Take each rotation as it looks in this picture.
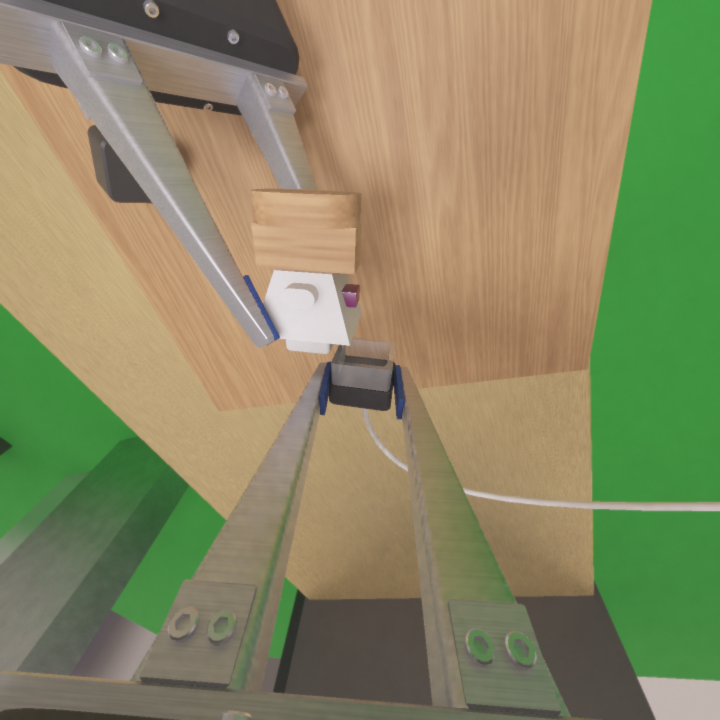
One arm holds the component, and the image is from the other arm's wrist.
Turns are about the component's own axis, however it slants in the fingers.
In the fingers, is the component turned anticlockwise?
yes
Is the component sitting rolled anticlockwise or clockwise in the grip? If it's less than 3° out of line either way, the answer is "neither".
anticlockwise
